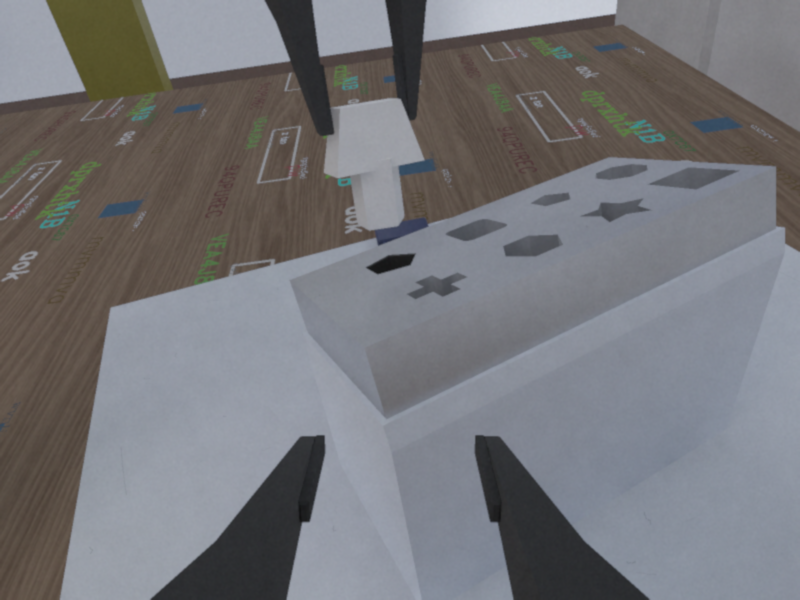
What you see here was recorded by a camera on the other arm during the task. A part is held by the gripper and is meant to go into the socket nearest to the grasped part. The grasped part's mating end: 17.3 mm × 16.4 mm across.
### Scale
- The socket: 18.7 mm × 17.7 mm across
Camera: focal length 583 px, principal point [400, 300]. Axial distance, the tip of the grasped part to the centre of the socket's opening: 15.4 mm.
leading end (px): [381, 223]
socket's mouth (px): [391, 262]
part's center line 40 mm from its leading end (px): [365, 107]
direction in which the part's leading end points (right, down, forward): [0.12, 0.91, 0.39]
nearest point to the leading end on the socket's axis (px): [380, 223]
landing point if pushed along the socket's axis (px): [392, 262]
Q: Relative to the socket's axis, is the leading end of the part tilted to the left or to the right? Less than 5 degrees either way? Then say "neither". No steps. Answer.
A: left
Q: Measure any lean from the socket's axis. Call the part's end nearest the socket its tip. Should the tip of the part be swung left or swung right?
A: It should be swung right.
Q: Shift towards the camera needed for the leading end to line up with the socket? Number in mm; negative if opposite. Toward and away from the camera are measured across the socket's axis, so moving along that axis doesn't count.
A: 0.1
